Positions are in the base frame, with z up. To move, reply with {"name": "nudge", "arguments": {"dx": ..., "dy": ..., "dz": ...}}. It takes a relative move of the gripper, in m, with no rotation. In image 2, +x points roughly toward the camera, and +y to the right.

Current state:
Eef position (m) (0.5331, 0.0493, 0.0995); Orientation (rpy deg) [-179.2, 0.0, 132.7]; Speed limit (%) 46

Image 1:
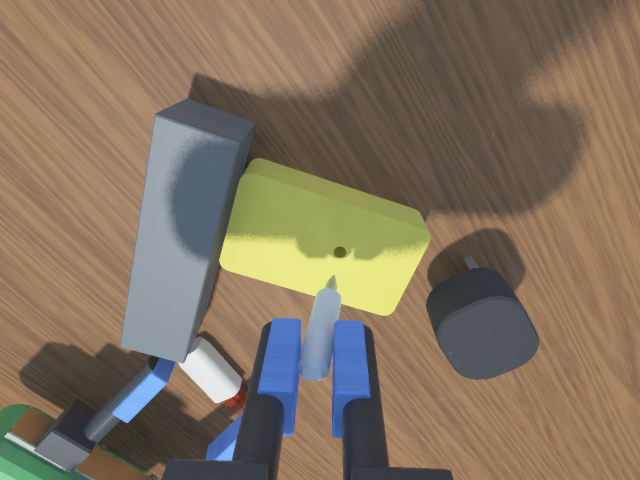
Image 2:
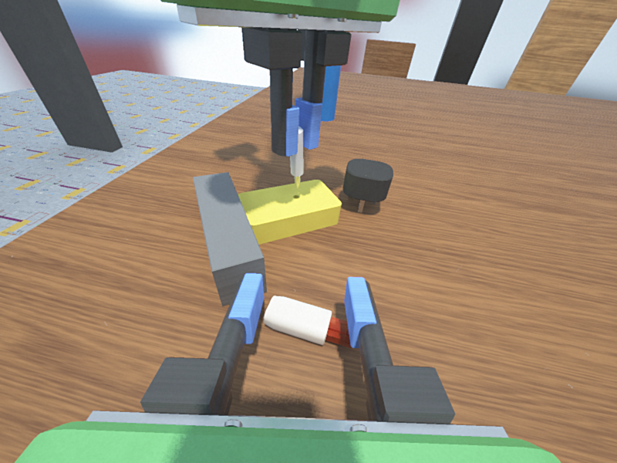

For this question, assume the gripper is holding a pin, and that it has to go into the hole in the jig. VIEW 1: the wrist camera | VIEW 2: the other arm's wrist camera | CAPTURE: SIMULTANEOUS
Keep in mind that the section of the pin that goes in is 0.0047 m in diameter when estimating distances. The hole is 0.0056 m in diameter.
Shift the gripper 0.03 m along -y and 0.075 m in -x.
{"name": "nudge", "arguments": {"dx": -0.0750, "dy": -0.0300, "dz": 0.0000}}
